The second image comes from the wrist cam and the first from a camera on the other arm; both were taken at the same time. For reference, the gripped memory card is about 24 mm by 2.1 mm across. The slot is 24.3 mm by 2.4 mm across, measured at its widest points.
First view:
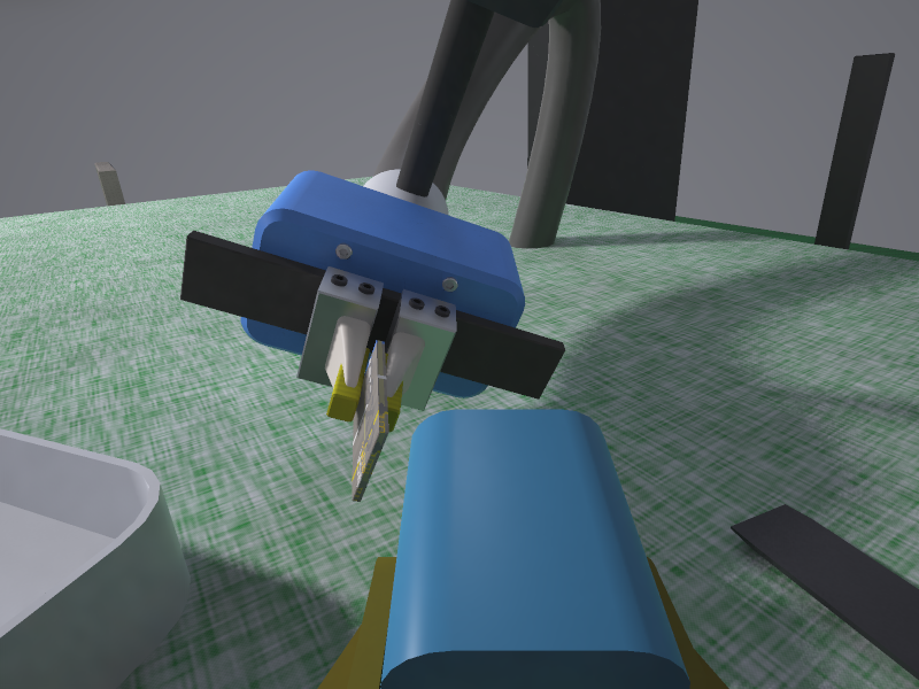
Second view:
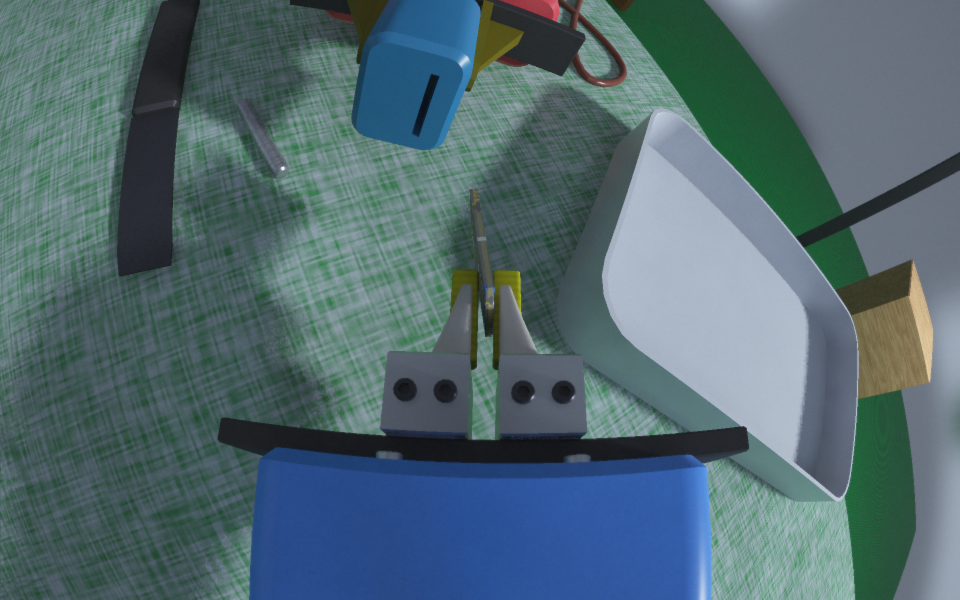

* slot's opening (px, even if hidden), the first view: (469, 500)
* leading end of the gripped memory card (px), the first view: (369, 469)
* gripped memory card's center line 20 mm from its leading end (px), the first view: (368, 406)
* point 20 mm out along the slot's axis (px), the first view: (468, 428)
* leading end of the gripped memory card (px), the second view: (474, 218)
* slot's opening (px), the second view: (424, 107)
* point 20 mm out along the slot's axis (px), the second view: (412, 154)
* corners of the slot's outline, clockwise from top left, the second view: (431, 73), (439, 76), (418, 137), (411, 135)
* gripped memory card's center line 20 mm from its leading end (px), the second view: (483, 275)
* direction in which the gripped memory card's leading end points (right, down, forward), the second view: [-0.12, -0.85, 0.52]
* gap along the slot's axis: 24.1 mm
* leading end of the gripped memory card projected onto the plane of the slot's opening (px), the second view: (479, 159)
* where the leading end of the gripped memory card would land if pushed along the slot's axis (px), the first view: (350, 558)
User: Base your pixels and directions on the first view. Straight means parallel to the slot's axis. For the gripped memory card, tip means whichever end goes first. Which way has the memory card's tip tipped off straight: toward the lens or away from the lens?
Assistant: Away from the lens, by 8°.
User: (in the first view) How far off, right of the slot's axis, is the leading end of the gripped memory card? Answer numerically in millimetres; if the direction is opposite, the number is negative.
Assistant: -19.9
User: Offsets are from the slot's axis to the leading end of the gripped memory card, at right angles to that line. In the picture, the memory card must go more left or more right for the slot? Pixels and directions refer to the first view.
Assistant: More right
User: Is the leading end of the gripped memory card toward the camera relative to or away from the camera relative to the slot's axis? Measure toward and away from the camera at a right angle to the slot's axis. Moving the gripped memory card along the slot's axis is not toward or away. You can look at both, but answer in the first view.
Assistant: away
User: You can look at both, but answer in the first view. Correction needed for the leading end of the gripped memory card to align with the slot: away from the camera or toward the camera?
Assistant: toward
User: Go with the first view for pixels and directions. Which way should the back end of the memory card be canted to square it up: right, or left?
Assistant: It should be canted right.
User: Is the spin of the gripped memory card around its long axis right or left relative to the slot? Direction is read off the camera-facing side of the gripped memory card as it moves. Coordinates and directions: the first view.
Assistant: right
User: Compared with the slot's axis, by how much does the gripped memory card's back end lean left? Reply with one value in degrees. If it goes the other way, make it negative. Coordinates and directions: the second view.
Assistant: -9
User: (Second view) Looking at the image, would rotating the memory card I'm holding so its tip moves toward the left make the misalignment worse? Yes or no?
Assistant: Yes
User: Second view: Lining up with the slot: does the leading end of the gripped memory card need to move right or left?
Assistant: left
